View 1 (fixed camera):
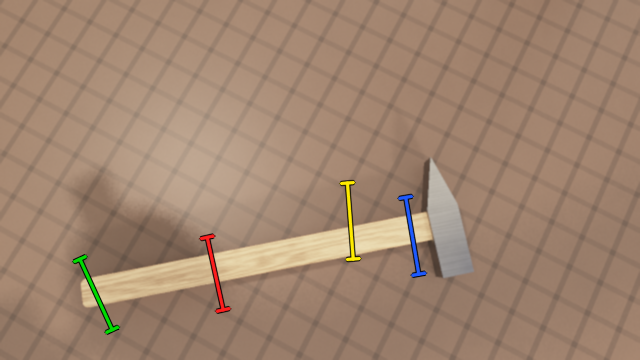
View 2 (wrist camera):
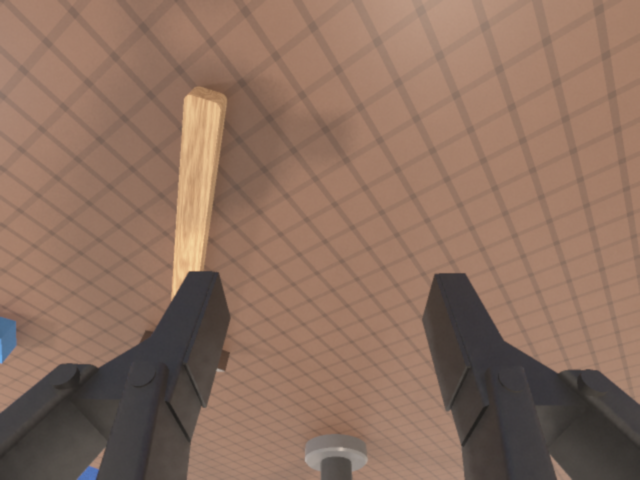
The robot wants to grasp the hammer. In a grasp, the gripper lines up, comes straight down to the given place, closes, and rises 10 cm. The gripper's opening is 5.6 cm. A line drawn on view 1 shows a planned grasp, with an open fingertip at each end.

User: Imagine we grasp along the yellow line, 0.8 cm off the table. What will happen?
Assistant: It's held firmly, and lifts cleanly.
